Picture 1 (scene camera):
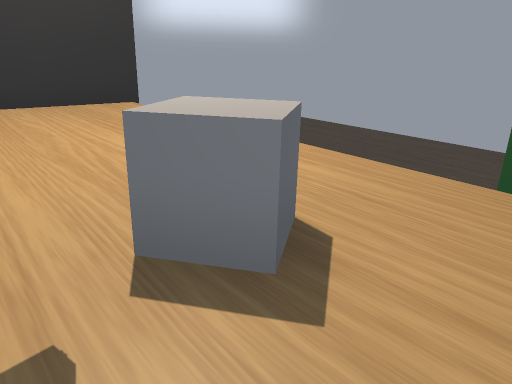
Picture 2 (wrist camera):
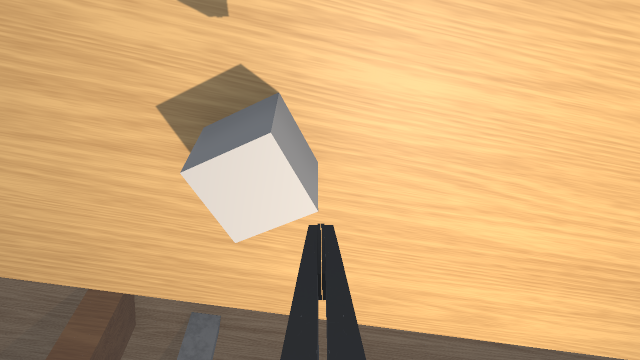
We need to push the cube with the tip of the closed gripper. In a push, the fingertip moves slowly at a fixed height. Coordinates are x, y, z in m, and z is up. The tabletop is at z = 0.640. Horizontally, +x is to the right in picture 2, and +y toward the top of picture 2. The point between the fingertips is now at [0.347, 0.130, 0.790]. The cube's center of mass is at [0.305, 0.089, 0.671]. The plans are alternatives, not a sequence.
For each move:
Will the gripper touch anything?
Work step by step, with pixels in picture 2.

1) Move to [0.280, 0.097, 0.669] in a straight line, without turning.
Path of the gripper's tip: [321, 236] to [219, 155]
Height above the table: 0.150 m to 0.029 m
After 0.105 m, a finger hits the cube at [235, 160].
Answer: Yes.

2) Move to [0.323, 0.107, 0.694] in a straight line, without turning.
Path of the gripper's tip: [321, 236] to [279, 160]
Height above the table: 0.150 m to 0.054 m
After 0.094 m, a finger hits the cube at [281, 155].
Answer: Yes.
